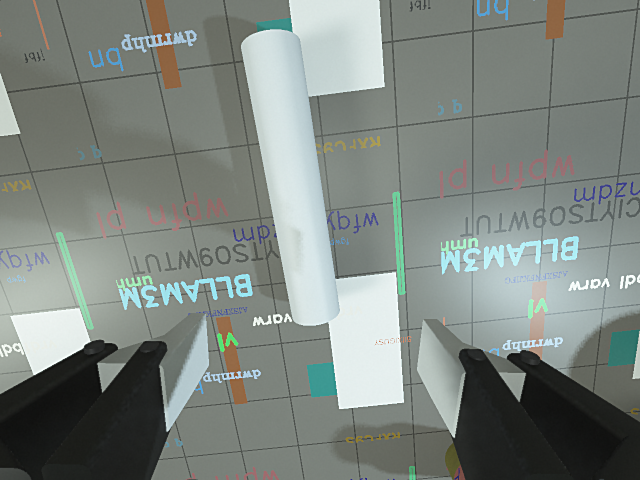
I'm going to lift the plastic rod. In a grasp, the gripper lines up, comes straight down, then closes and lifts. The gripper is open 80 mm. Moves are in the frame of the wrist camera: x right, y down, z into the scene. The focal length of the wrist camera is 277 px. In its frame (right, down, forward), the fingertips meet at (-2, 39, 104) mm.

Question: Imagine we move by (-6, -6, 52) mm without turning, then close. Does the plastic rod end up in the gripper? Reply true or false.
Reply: false

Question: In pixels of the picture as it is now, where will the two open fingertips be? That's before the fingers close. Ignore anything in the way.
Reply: (235, 295) and (376, 299)
